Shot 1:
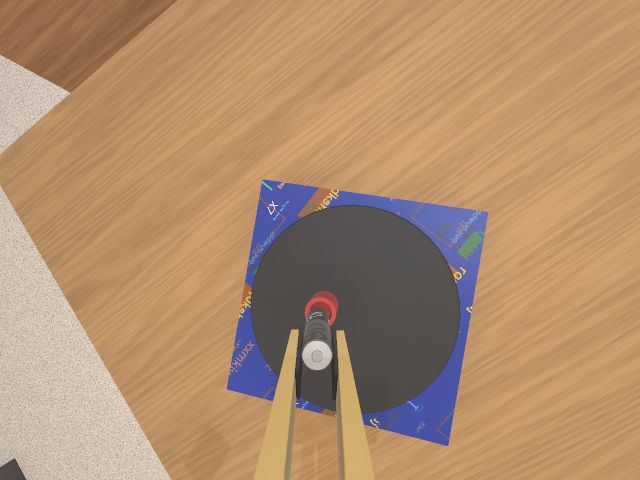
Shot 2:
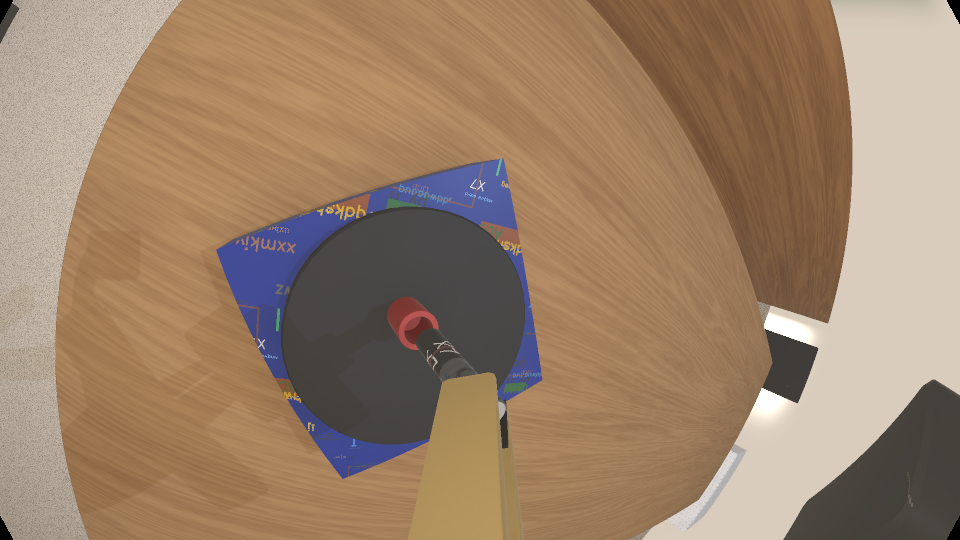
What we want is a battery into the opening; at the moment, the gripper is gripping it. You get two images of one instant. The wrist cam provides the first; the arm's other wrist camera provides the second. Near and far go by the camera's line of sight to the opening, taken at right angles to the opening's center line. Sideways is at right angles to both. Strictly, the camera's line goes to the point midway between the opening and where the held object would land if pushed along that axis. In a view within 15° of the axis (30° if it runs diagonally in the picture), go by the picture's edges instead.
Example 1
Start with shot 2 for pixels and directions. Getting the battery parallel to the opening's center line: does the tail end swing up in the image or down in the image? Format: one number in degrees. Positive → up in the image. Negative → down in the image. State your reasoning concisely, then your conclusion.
Leading end at x=428, y=339
20 mm back along its center line: x=452, y=369
If it were straight, that would be at x=449, y=363
The difference has a component of 6.3 px down in the image
At about 2.62 px/mm, that's 6.3 / 2.62 = 2.4 mm
Its tail end leans asin(2.4 / 20) = 7° that way, so its leading end points up in the image
So: 7

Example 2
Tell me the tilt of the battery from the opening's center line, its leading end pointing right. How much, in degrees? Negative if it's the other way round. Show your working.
Leading end at x=428, y=339
20 mm back along its center line: x=452, y=369
If it were straight, that would be at x=449, y=363
The difference has a component of 2.5 px right
At about 2.89 px/mm, that's 2.5 / 2.89 = 0.9 mm
Its tail end leans asin(0.9 / 20) = 3° that way, so its leading end points left
So: -3

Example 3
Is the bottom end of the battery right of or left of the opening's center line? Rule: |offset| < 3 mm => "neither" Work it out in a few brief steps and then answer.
Leading end at x=428, y=339, opening at x=418, y=330
Gap along the axis ≈ 10.0 mm
Pushed straight in, it lands at x=420, y=330
Its miss has a component of 1.2 px right
Scale that way ≈ 2.4 px/mm
Offset = 1.2 / 2.4 = 0.5 mm
So: neither

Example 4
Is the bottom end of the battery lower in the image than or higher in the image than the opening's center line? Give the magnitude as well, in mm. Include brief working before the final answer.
Leading end at x=428, y=339, opening at x=418, y=330
Gap along the axis ≈ 10.0 mm
Pushed straight in, it lands at x=420, y=330
Its miss has a component of 0.5 px up in the image
Scale that way ≈ 2.28 px/mm
Offset = 0.5 / 2.28 = 0.2 mm
So: higher, 0.2 mm
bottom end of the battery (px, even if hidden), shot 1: x=317, y=317
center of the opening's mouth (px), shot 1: x=320, y=313
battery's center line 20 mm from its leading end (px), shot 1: x=317, y=330
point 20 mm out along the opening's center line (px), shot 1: x=314, y=324
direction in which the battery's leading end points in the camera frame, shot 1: [0.00, 0.01, 1.00]
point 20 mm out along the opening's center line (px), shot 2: x=437, y=351
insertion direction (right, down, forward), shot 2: [-0.47, -0.21, 0.86]
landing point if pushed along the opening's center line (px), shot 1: x=320, y=312
